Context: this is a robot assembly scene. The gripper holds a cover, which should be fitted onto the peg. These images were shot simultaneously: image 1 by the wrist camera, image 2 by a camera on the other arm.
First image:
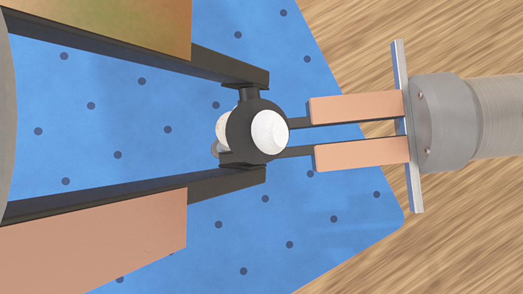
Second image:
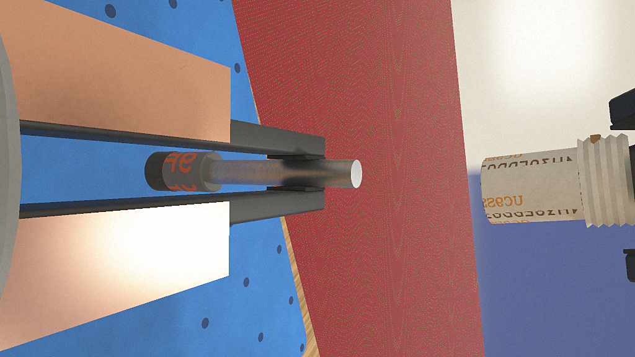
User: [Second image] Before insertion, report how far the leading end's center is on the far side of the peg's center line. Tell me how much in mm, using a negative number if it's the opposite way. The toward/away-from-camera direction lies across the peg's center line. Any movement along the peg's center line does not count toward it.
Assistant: -0.7

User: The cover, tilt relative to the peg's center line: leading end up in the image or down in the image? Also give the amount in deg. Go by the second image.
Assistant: 6° down

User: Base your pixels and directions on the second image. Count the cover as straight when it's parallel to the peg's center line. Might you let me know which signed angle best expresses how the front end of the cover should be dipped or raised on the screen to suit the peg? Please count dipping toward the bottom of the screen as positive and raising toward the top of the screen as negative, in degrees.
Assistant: -6°

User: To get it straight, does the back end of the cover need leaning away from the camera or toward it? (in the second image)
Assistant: Away from the camera

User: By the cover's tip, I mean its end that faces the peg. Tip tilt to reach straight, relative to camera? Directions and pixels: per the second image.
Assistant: 5° toward the camera.

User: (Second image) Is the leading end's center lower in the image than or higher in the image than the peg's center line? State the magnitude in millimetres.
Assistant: 4.2 mm lower

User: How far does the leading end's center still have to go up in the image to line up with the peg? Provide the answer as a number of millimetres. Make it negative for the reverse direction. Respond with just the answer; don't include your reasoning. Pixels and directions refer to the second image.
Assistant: 4.2
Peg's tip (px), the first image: [227, 142]
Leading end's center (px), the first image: [233, 129]
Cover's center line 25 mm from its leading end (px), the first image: [243, 130]
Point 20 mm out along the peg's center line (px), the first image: [230, 140]
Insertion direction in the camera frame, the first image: [-0.15, 0.05, 0.99]
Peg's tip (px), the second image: [356, 173]
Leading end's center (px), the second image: [489, 190]
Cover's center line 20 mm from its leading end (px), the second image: [569, 184]
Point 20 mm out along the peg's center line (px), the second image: [418, 174]
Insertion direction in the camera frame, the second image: [-0.89, -0.02, 0.46]
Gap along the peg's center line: 40.2 mm
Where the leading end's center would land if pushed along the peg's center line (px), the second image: [355, 187]
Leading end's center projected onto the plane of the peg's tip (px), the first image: [228, 135]

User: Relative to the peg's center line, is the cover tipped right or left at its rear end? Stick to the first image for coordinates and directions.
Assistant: Right
